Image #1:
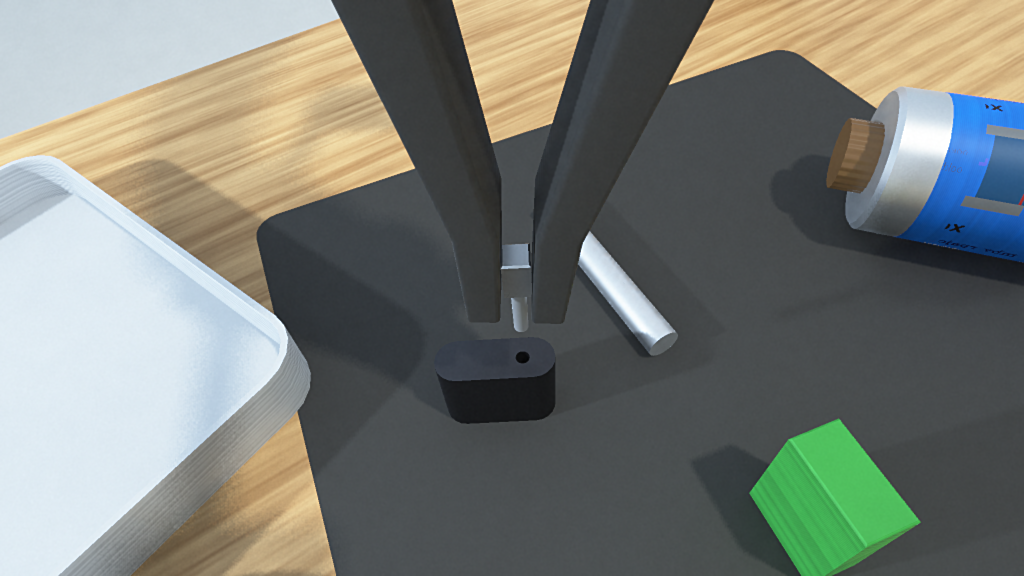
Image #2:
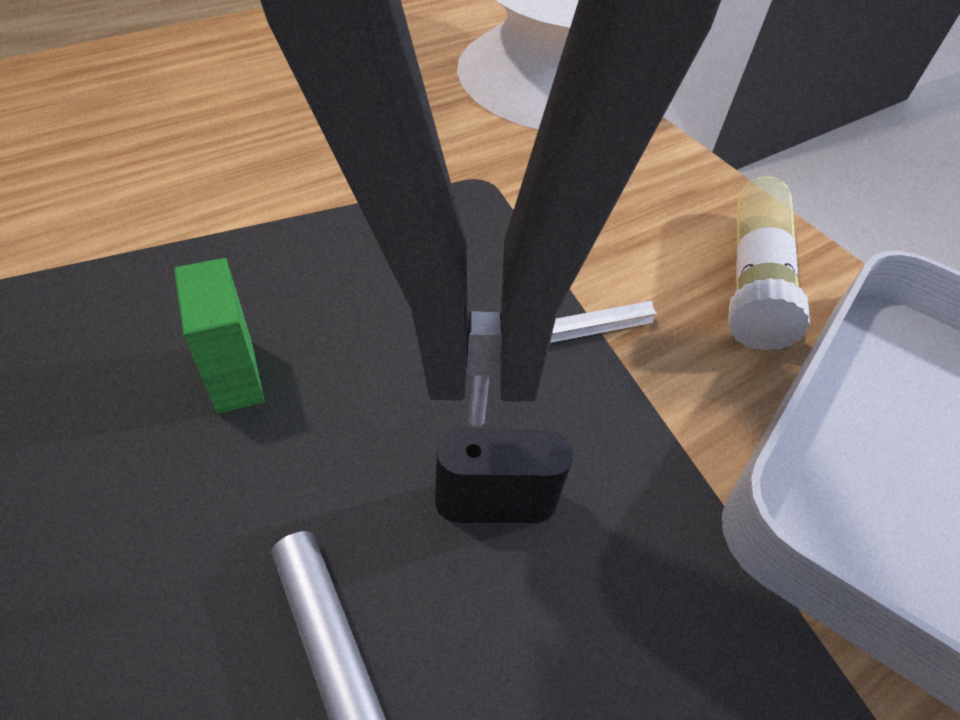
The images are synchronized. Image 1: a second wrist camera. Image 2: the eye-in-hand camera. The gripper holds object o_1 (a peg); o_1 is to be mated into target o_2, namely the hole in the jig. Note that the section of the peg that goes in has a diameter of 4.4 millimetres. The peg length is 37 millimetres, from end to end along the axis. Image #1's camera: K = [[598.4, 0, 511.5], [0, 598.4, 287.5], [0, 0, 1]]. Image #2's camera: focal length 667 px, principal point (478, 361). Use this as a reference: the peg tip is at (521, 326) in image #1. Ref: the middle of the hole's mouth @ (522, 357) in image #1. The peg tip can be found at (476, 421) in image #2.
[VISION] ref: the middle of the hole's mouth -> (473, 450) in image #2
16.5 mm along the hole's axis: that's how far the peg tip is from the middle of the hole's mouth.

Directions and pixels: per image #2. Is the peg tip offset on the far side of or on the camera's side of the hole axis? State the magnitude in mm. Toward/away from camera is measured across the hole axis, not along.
1 mm to the camera's side
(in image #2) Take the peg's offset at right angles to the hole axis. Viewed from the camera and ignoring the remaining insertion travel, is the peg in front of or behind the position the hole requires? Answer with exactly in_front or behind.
in_front
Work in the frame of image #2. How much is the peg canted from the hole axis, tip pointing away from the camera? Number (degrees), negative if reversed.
-5
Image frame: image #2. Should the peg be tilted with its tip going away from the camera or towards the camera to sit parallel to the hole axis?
Away
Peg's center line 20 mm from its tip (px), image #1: (518, 290)
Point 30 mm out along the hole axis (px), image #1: (517, 302)
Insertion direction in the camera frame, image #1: [0.06, 0.62, 0.79]
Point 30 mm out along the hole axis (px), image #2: (481, 389)
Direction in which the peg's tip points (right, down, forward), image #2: [-0.06, 0.68, 0.73]
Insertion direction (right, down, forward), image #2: [-0.07, 0.62, 0.78]
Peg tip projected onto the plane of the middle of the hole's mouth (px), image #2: (472, 453)
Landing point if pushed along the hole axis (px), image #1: (523, 355)
